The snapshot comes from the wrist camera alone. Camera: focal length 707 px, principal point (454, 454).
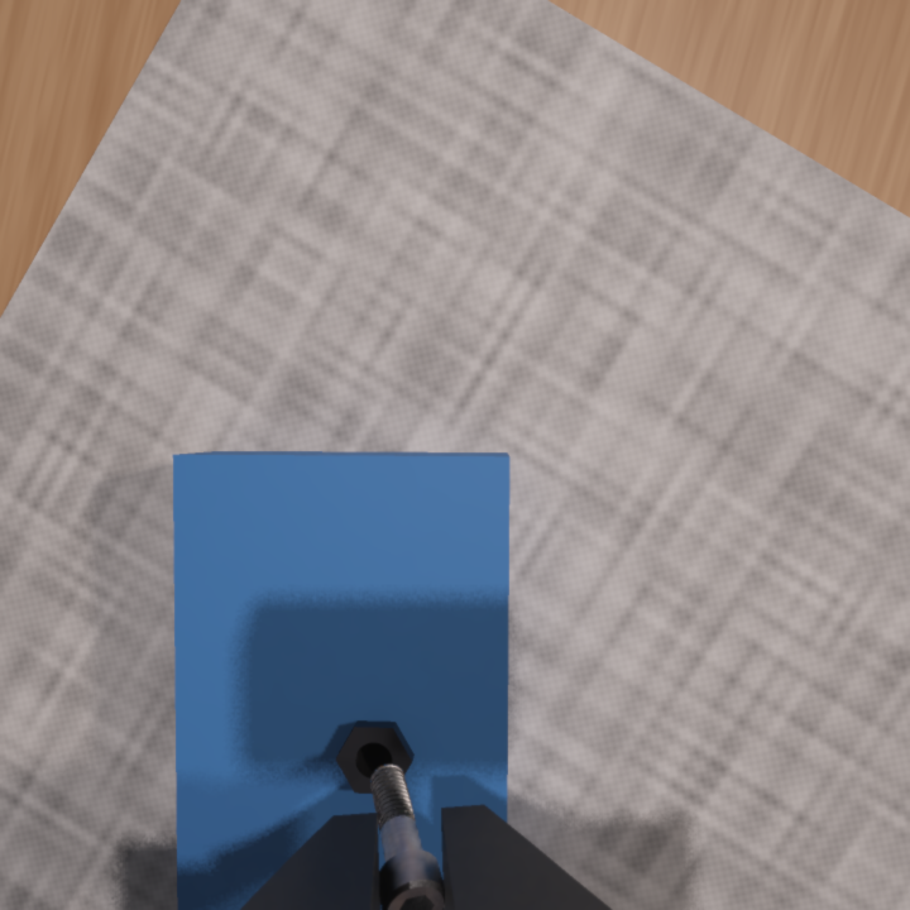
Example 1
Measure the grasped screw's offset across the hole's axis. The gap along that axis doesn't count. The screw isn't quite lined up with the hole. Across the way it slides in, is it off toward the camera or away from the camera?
toward
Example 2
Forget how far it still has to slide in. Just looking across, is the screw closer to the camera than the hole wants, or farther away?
closer
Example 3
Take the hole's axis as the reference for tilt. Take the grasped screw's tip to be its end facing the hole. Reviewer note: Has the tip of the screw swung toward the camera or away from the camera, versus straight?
The tip has swung 10° toward the camera.
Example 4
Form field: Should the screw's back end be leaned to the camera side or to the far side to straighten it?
The back end should be leaned 10° to the camera side.
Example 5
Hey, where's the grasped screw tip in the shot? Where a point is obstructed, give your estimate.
(387, 777)
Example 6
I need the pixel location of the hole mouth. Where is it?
(373, 760)
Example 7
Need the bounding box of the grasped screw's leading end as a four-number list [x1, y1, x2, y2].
[370, 763, 403, 791]
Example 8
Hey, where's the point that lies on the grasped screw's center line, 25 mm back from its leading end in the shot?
(415, 907)
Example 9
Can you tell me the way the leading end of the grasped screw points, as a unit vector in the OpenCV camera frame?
[-0.25, -0.31, 0.92]
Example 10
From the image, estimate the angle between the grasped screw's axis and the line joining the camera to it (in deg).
43°
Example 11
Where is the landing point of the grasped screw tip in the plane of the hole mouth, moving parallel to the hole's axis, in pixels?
(393, 757)
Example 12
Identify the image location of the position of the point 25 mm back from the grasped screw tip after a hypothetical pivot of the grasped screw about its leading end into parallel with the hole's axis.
(359, 867)
